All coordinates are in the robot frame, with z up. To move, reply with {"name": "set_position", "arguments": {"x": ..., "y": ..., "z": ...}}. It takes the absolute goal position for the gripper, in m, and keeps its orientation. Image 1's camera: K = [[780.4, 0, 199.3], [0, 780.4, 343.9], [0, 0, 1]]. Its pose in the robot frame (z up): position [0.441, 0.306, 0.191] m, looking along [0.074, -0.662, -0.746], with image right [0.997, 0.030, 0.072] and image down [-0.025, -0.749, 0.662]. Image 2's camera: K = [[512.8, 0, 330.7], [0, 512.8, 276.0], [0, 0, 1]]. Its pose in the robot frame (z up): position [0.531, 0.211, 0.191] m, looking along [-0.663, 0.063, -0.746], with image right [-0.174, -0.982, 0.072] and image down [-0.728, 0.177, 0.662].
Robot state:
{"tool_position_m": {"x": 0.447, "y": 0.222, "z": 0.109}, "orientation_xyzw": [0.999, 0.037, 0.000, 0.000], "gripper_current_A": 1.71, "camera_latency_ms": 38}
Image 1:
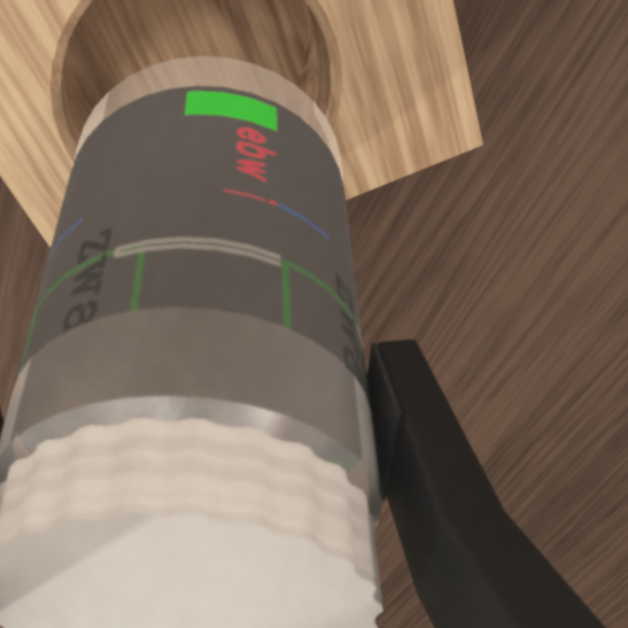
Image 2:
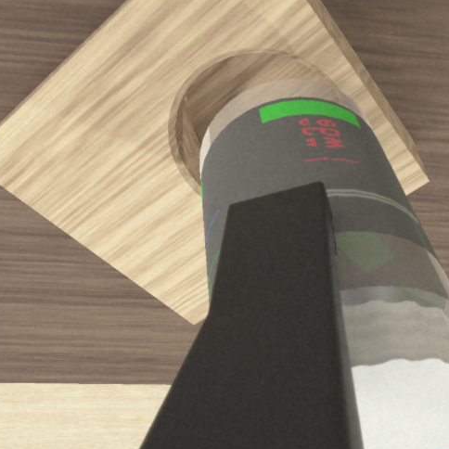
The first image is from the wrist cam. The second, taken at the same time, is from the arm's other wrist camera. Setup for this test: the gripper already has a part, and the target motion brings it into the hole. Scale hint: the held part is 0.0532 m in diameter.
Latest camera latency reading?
38 ms
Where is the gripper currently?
{"x": 0.447, "y": 0.222, "z": 0.109}
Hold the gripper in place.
{"name": "set_position", "arguments": {"x": 0.447, "y": 0.222, "z": 0.109}}
